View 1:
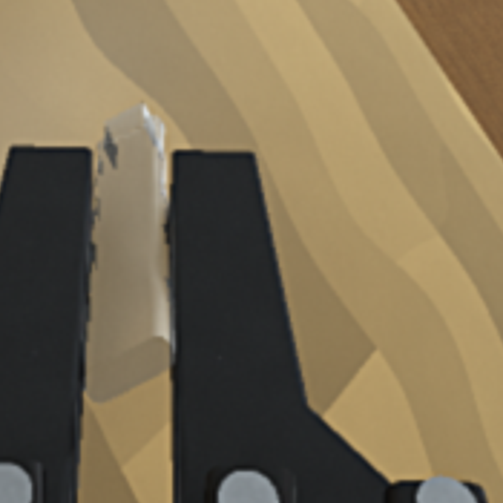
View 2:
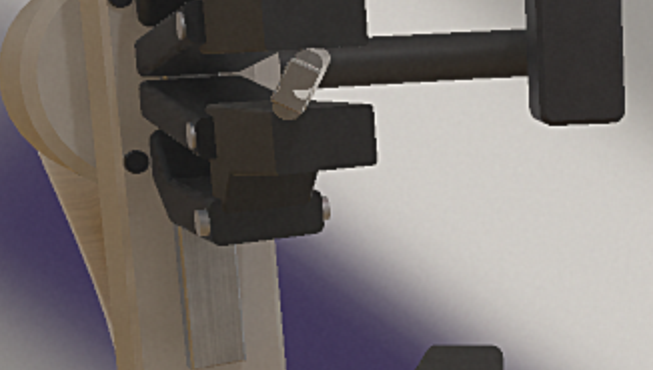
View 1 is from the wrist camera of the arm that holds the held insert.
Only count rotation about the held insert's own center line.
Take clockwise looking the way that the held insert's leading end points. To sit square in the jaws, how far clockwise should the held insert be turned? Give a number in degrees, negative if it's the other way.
29
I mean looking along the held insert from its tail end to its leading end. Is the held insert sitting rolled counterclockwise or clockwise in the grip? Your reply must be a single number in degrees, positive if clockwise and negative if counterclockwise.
-29
